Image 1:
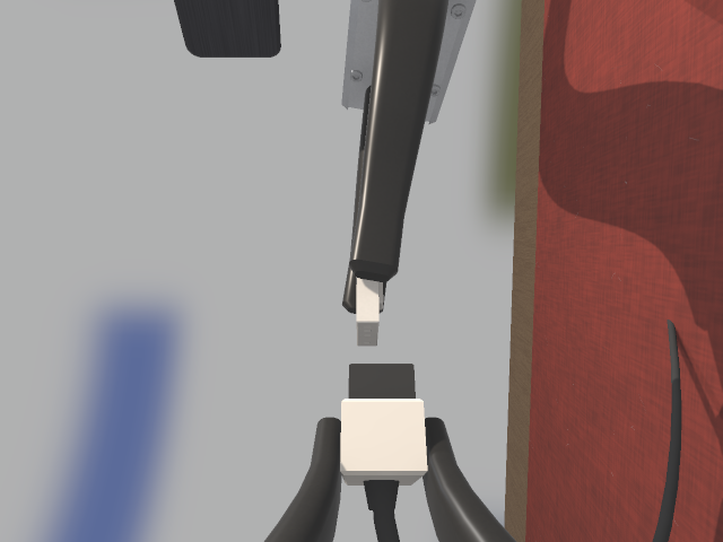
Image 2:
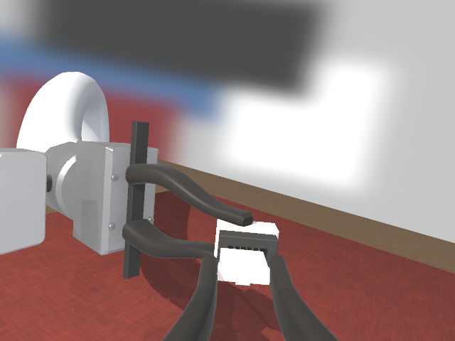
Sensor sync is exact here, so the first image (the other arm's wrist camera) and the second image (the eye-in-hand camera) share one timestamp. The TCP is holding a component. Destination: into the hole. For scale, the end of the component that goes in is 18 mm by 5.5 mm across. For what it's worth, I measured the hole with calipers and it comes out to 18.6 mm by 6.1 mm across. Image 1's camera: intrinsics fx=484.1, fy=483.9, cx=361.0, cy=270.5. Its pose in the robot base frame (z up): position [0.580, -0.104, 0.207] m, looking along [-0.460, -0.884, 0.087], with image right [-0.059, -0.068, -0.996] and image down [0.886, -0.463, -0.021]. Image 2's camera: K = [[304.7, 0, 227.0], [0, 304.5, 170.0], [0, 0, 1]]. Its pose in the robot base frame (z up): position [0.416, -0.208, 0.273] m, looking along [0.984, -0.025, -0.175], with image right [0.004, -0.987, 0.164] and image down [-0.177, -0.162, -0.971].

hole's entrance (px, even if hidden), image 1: (379, 379)
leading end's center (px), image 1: (367, 335)
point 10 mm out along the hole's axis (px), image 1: (378, 341)
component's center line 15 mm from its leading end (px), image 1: (367, 283)
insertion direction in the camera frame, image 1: [0.00, 0.89, -0.46]
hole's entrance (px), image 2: (247, 253)
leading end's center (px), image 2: (241, 255)
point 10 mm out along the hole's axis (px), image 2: (249, 262)
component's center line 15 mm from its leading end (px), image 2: (243, 271)
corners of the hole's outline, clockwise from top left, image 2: (227, 245), (268, 249), (266, 261), (226, 258)
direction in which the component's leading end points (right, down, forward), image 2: [-0.01, -0.12, 0.99]
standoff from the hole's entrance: 10.5 mm
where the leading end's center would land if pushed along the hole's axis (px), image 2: (240, 246)
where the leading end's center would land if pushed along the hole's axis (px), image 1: (367, 375)

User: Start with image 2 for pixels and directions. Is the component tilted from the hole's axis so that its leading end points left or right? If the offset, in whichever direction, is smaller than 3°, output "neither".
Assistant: neither

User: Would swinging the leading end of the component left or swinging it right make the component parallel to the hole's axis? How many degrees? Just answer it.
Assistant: 0°

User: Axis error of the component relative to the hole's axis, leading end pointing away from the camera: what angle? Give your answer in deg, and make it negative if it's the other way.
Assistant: 0

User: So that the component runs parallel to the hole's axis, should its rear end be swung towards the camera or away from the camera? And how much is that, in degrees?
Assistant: 0°

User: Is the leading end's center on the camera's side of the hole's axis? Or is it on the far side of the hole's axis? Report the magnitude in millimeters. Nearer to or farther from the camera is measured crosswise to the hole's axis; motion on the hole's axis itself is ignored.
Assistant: camera's side, 3.9 mm

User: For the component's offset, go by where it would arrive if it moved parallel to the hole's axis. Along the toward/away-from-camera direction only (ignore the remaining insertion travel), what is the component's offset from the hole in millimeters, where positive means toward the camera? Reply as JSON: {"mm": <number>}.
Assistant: {"mm": 3.9}

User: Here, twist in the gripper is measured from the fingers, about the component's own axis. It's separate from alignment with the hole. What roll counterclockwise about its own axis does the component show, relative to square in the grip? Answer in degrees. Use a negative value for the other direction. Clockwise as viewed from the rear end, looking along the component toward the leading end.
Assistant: -6

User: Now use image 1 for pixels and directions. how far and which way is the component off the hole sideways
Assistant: 3.0 mm left

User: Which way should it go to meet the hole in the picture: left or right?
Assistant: Right
